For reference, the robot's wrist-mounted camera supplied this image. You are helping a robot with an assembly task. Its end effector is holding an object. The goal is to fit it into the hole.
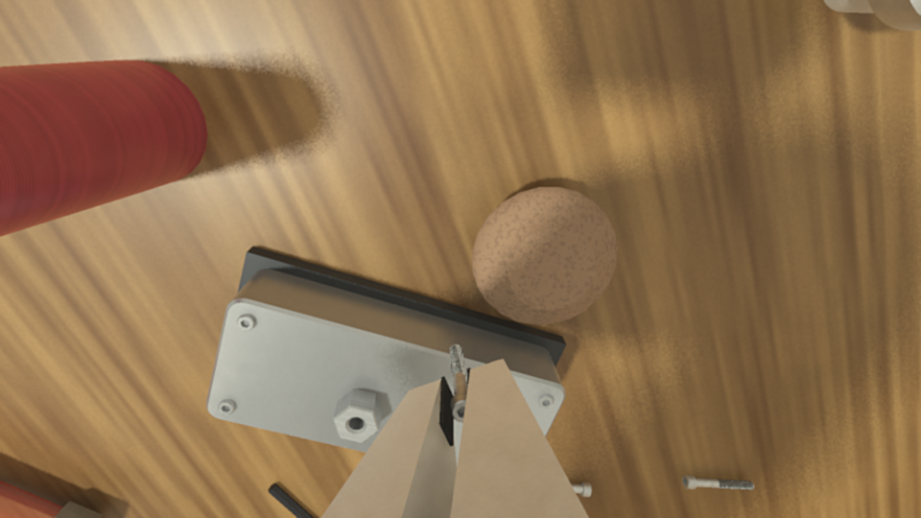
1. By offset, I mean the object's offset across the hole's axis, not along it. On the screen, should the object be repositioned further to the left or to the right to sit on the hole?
It should be repositioned further to the left.
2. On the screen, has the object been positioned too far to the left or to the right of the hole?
It has been positioned too far to the right.
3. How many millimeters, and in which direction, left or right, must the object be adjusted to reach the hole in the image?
22 mm, left
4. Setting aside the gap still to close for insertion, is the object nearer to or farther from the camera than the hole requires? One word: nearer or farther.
nearer
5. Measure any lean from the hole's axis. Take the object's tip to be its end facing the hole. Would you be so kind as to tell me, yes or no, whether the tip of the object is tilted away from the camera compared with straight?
Yes
